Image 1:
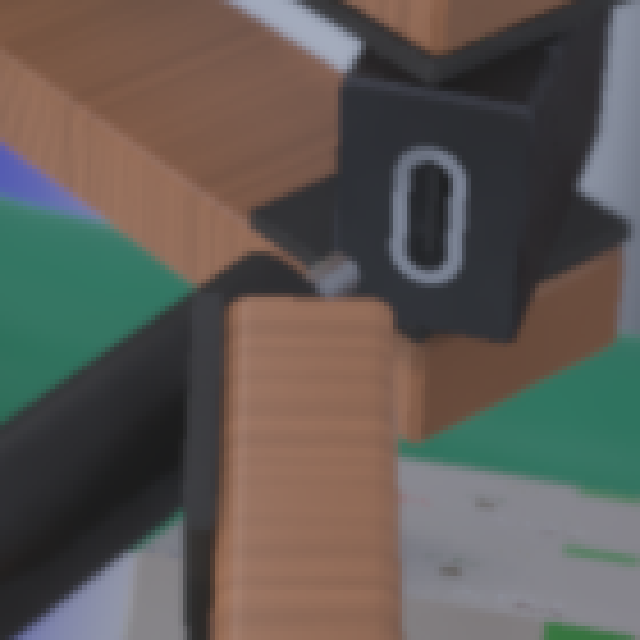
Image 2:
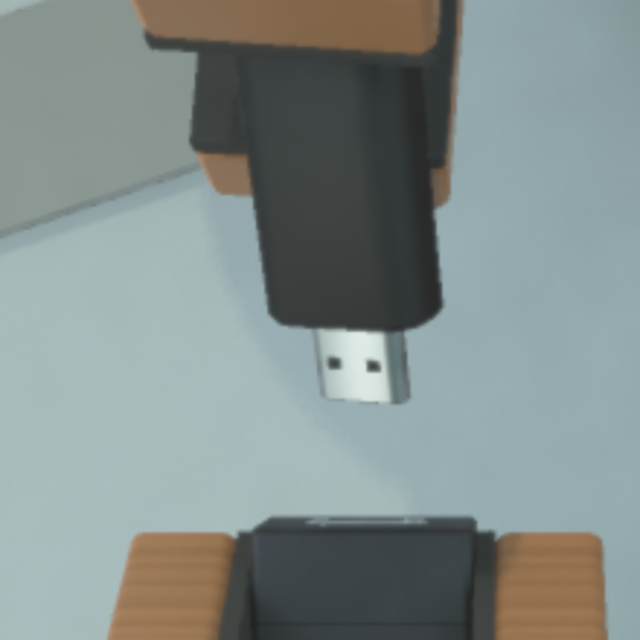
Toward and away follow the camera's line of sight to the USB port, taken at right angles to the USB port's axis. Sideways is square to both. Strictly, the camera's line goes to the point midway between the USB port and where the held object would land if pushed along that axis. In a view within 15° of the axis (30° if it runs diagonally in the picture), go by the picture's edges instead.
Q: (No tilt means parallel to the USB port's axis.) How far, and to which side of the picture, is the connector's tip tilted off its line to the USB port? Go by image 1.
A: 18° to the right
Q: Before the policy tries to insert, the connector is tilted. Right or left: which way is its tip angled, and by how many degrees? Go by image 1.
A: Right, 18 degrees
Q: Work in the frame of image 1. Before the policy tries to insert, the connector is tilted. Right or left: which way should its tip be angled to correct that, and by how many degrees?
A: Left, 18 degrees
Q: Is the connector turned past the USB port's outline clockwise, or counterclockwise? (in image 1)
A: clockwise
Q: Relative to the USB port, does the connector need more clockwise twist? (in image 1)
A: No.
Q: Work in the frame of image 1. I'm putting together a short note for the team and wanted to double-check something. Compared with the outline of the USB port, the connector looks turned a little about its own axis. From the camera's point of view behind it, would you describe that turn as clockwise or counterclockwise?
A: Clockwise
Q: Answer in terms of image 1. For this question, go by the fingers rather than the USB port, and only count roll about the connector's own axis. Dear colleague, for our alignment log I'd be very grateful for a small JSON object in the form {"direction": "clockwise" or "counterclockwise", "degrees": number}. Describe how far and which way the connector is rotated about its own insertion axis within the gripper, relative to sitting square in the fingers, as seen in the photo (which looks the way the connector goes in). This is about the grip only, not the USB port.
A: {"direction": "clockwise", "degrees": 28}
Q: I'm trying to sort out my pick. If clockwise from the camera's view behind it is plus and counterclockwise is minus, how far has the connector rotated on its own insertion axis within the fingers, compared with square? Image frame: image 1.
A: 28°
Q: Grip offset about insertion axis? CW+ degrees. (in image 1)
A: +28°
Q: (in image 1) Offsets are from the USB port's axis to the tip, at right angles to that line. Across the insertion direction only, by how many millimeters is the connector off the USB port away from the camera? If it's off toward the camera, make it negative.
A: +2 mm
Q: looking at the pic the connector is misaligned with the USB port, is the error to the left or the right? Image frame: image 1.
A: to the left
